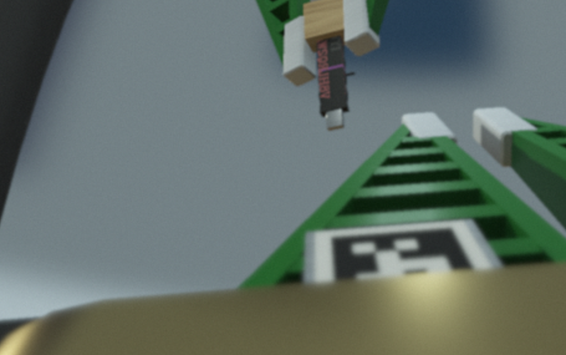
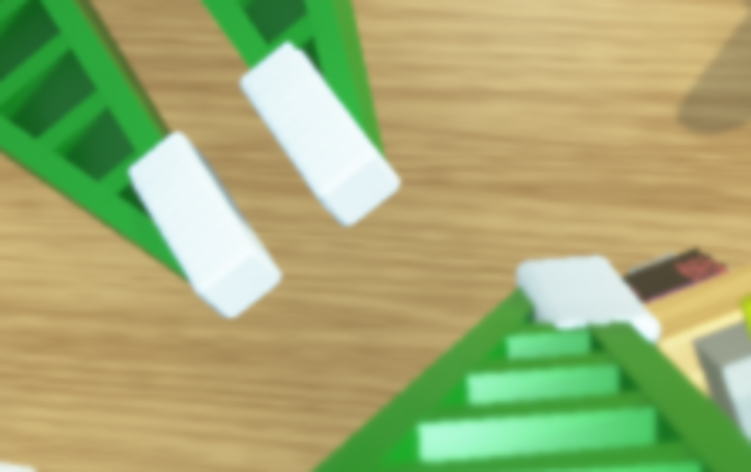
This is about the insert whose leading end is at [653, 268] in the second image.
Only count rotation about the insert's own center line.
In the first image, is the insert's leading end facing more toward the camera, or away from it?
Toward
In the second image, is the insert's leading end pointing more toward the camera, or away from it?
Away
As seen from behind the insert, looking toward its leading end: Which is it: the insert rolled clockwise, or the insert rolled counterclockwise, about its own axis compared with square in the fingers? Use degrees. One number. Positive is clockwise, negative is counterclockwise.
-18
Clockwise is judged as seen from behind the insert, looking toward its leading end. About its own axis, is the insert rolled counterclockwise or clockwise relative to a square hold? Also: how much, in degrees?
18 degrees counterclockwise
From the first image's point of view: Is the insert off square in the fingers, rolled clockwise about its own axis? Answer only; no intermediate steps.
Yes
